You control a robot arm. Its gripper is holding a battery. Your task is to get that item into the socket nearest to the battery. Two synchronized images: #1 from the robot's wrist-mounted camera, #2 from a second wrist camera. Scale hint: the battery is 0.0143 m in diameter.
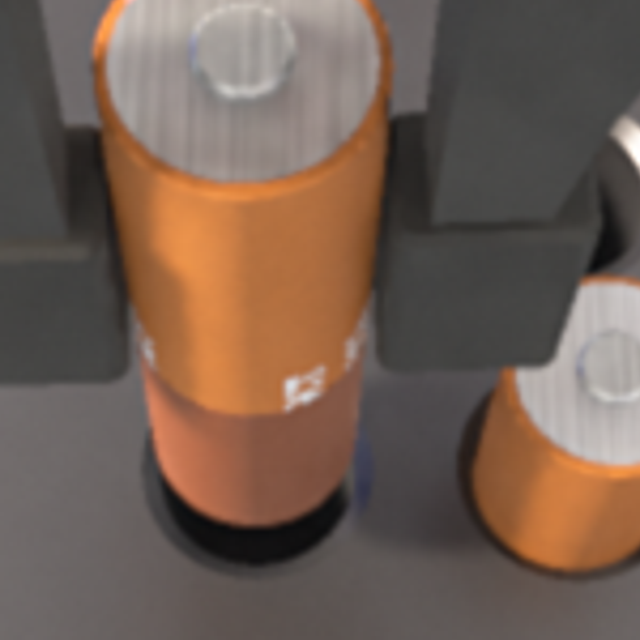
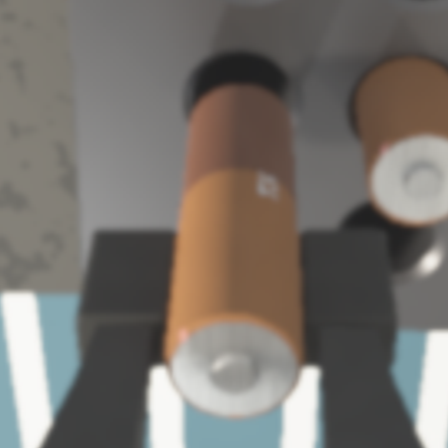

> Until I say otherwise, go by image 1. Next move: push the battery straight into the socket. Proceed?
Yes. It's lined up and straight, so slide it straight in.
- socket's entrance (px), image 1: (257,467)
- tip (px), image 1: (255,430)
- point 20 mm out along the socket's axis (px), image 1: (254,365)
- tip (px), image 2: (241,129)
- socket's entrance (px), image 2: (242,102)
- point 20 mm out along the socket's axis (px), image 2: (240,175)
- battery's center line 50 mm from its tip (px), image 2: (234,370)
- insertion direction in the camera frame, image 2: [0.03, -0.58, 0.82]
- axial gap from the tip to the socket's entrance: 7.9 mm
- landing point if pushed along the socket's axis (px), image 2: (242,102)
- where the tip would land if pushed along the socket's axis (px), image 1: (256,467)
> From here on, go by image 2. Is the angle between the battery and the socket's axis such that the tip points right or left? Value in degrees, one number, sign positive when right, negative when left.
0.0
